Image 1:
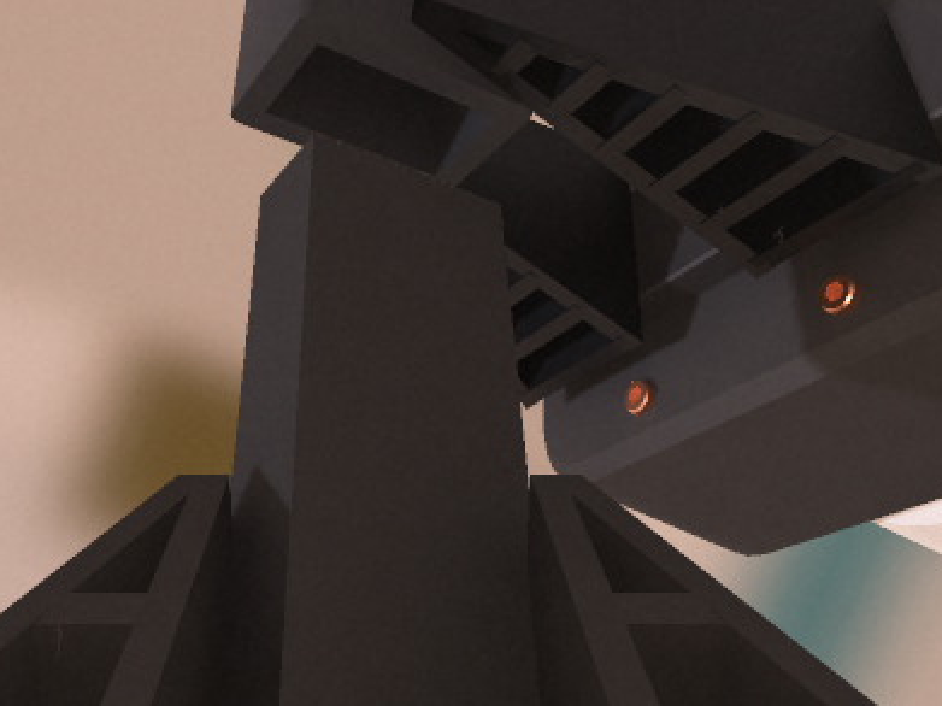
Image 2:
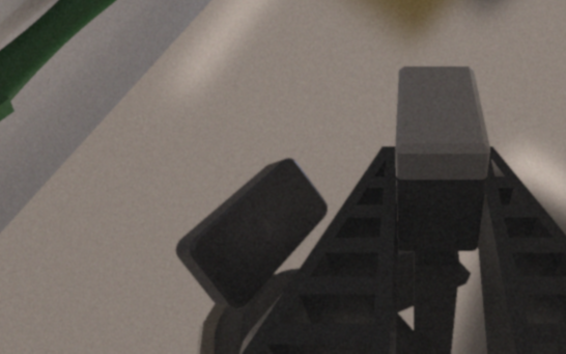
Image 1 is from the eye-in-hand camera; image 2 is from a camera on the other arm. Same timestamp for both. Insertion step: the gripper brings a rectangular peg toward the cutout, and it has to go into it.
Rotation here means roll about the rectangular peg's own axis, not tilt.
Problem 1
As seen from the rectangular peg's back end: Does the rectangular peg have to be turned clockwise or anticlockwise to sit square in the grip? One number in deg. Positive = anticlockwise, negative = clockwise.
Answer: 31.2
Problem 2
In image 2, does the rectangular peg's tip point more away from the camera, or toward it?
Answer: Toward
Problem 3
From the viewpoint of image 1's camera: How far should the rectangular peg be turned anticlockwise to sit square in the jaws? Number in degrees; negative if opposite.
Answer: 31.2
